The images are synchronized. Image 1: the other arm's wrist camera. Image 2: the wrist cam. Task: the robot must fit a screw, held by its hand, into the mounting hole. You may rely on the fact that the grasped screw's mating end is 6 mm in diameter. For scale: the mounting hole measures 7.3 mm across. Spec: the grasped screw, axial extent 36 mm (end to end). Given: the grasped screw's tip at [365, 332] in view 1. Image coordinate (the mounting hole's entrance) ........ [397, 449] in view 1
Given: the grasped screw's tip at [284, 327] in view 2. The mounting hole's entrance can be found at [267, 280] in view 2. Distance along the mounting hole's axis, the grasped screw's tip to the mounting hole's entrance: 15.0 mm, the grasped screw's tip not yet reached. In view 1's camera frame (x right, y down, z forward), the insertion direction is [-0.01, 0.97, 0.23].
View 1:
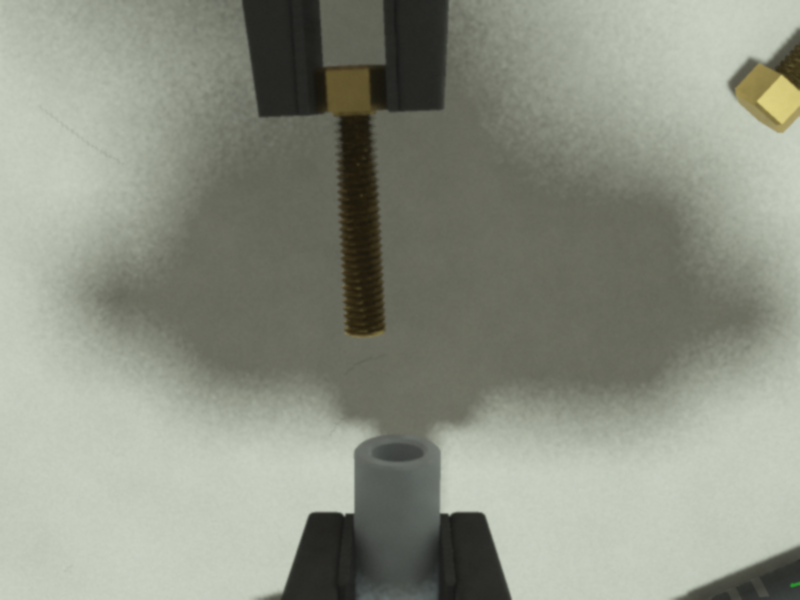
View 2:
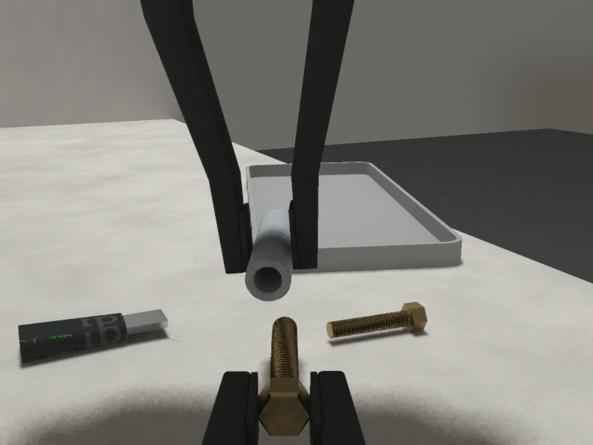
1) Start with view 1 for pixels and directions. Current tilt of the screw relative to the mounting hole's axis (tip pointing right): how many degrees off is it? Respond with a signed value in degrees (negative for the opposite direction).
3
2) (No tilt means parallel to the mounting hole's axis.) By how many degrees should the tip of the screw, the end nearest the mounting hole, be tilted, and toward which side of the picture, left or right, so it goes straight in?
3° to the left
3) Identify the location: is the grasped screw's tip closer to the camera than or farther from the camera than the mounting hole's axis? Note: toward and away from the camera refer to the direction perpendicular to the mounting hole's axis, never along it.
farther
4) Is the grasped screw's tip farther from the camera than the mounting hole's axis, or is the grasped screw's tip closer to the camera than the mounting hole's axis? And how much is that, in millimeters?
farther, 6 mm
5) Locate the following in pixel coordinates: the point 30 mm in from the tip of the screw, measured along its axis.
[354, 112]
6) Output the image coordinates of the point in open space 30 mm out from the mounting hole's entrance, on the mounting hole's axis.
[398, 232]
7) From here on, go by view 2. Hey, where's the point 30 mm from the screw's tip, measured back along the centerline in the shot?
[284, 398]
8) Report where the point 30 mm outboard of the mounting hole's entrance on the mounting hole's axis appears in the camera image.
[257, 335]
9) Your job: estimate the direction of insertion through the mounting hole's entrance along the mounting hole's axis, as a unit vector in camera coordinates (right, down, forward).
[0.03, -0.30, 0.95]
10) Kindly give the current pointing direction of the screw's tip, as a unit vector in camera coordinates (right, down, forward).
[-0.01, -0.30, 0.95]
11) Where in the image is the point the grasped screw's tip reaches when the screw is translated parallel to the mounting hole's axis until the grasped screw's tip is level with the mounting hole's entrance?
[287, 301]
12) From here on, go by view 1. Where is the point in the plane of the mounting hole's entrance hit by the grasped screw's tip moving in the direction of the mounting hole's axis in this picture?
[365, 433]
